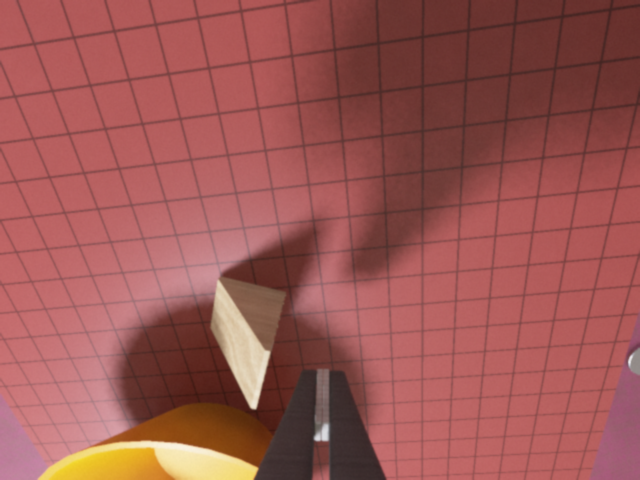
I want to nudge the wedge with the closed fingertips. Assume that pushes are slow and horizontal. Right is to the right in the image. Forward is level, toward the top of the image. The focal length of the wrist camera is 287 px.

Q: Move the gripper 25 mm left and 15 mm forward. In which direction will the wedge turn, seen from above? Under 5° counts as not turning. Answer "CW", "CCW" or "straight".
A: CCW

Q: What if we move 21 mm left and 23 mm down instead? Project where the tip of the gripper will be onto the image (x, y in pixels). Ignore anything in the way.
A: (283, 340)

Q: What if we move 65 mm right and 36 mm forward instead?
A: (489, 309)
